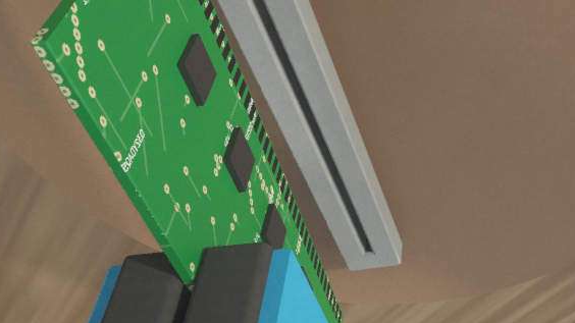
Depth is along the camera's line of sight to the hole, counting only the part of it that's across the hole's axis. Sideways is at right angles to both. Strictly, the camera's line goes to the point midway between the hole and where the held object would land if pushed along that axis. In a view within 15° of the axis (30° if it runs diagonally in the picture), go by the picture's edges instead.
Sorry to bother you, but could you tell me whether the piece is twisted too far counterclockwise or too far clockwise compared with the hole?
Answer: Clockwise
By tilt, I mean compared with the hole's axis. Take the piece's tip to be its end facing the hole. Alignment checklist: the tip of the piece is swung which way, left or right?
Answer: right
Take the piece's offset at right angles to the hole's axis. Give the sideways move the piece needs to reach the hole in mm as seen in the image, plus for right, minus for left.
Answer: +3.5 mm
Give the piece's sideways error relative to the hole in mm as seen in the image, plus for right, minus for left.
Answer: -3.5 mm
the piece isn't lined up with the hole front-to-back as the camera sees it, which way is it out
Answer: forward, toward the camera
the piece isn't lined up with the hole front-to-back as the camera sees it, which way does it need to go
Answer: back, away from the camera
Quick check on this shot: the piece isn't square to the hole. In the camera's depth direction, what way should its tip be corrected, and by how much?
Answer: Toward the camera, 3°
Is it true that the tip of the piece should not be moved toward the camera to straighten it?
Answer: No
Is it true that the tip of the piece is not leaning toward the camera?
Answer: Yes
